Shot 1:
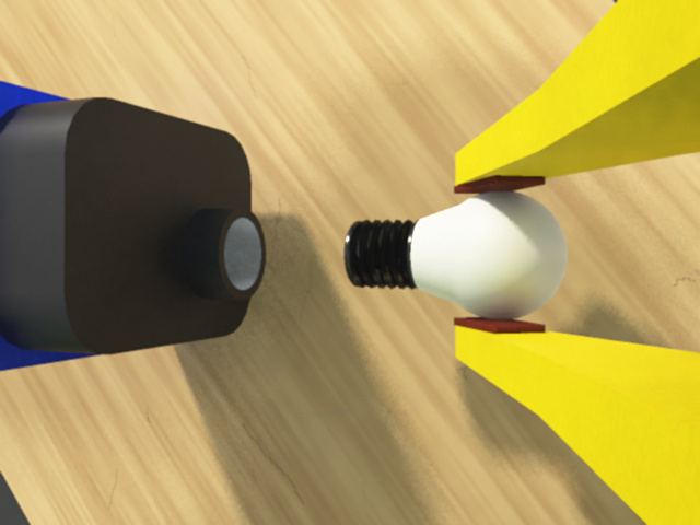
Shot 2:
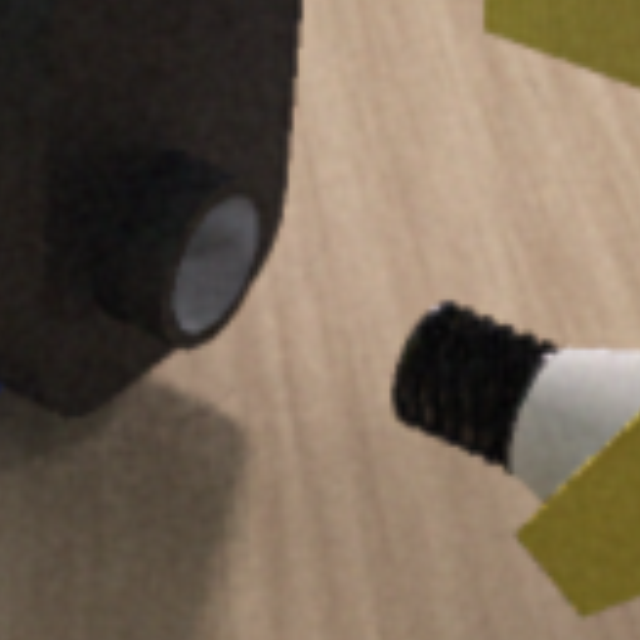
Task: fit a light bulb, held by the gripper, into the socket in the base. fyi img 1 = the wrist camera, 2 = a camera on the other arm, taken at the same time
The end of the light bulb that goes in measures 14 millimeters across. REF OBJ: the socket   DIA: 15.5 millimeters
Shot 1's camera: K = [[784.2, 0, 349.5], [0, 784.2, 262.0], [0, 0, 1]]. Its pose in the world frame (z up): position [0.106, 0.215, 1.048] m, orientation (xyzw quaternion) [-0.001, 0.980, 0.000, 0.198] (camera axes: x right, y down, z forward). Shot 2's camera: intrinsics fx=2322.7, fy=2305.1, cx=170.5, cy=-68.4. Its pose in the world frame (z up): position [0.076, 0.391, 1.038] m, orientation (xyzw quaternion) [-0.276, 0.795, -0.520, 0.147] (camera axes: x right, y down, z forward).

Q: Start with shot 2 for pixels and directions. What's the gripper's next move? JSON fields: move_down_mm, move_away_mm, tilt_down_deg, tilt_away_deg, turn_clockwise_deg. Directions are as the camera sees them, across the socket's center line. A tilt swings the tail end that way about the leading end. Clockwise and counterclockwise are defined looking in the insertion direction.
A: {"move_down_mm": -0.4, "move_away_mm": -0.3, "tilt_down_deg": 0, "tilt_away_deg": 1, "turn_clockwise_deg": 0}
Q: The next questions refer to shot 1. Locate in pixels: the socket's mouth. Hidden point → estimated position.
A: (243, 253)
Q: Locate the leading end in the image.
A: (356, 253)
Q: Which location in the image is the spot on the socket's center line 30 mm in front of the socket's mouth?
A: (373, 253)
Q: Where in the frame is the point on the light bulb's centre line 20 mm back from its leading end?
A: (452, 254)
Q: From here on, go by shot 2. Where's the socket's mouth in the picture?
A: (216, 264)
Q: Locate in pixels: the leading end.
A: (424, 360)
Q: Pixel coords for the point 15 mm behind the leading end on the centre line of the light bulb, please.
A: (554, 418)
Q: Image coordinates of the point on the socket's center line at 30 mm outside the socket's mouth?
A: (458, 370)
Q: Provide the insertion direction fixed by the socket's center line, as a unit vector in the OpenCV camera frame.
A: [-0.80, -0.29, 0.52]
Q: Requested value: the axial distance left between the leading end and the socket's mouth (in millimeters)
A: 26
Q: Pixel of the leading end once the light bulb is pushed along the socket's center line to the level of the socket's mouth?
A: (216, 268)
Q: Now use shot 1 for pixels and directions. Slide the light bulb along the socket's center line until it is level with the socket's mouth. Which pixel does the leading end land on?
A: (244, 253)
